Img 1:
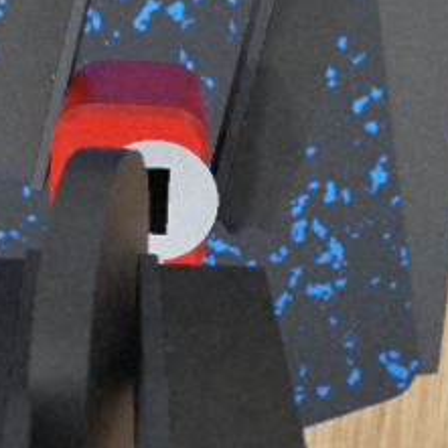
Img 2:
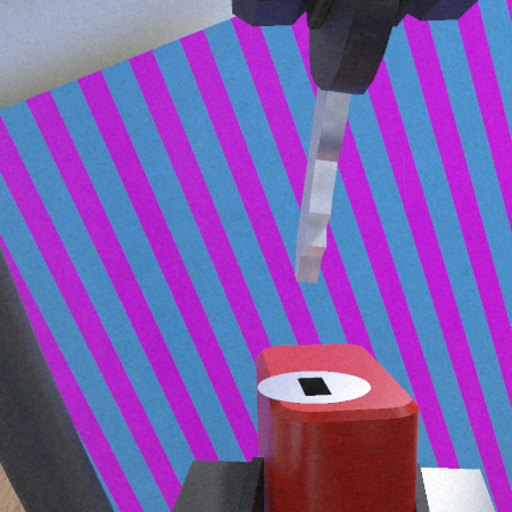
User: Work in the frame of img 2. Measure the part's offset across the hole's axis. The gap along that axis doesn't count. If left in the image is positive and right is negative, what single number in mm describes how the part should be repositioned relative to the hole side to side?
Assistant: -0.9 mm
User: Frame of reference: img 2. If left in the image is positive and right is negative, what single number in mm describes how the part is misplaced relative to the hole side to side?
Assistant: +0.9 mm
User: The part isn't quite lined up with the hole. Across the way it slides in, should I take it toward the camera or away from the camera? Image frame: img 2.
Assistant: toward
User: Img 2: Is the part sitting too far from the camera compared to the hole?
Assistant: Yes
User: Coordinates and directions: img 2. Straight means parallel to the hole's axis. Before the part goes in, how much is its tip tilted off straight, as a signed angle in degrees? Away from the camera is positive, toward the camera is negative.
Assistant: +12°
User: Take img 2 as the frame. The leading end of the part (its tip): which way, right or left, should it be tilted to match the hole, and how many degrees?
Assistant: Right, 8°
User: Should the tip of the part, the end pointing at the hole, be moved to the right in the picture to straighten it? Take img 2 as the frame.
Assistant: Yes
